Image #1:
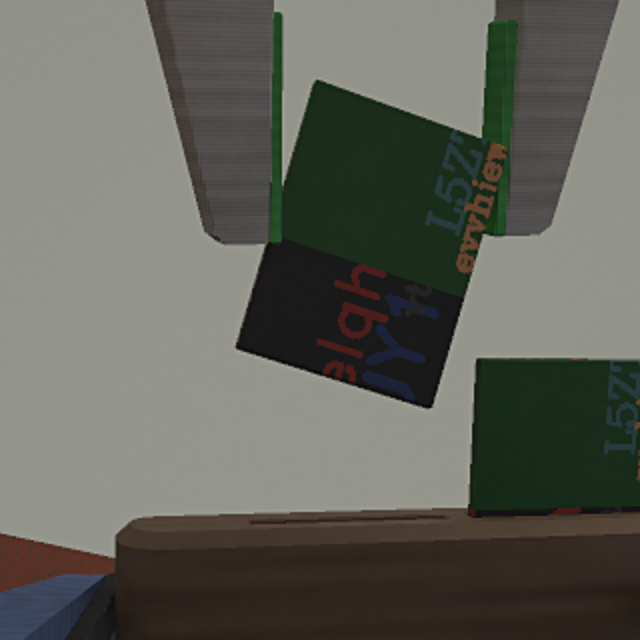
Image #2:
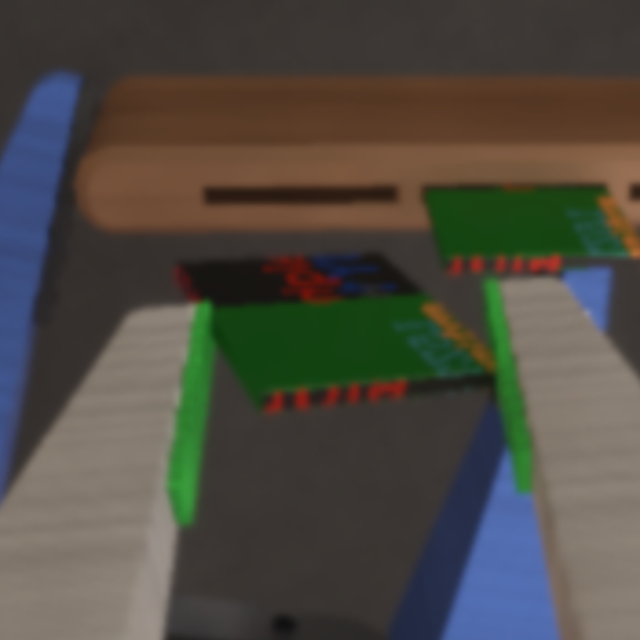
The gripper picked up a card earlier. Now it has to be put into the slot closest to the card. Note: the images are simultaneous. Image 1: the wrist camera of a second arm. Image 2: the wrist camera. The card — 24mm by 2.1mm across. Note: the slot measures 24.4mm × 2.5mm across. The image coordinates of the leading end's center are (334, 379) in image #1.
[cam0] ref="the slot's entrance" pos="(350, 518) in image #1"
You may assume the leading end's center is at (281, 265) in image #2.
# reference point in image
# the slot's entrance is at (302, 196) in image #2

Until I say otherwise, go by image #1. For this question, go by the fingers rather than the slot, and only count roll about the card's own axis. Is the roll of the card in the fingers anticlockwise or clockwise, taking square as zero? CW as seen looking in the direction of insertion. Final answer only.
Clockwise
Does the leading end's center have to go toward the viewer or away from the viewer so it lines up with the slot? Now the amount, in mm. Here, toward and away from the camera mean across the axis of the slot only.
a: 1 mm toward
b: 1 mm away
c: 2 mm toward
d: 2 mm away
d
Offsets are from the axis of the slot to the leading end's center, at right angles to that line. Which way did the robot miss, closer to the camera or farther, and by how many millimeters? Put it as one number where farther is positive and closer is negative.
-2 mm
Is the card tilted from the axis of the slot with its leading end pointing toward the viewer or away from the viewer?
Toward
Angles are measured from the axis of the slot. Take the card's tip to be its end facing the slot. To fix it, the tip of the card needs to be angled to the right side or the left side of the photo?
It needs to be angled to the right side.
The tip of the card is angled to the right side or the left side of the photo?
It is angled to the left side.
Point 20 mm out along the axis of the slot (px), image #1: (355, 351)
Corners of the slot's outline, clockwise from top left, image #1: (248, 519), (442, 513), (449, 518), (252, 524)
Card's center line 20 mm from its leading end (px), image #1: (382, 214)
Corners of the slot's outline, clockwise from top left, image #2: (203, 188), (398, 186), (398, 204), (204, 206)
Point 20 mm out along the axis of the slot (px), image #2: (306, 271)
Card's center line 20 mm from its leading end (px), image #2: (343, 335)
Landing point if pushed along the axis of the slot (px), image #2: (280, 202)
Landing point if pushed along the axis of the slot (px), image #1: (329, 520)
